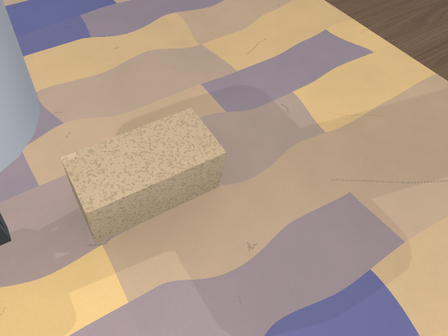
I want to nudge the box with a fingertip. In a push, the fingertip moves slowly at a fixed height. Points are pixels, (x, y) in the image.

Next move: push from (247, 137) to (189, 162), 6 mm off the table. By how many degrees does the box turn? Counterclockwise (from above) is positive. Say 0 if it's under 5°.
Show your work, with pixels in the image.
In the image, it goes mostly left.
The center of mass is at (145, 173). Projected to the push's height, it's at (146, 181).
The push's line passes through the center of mass.
Pushing left, through the center of mass, slides it with almost no turn.
Answer: 0
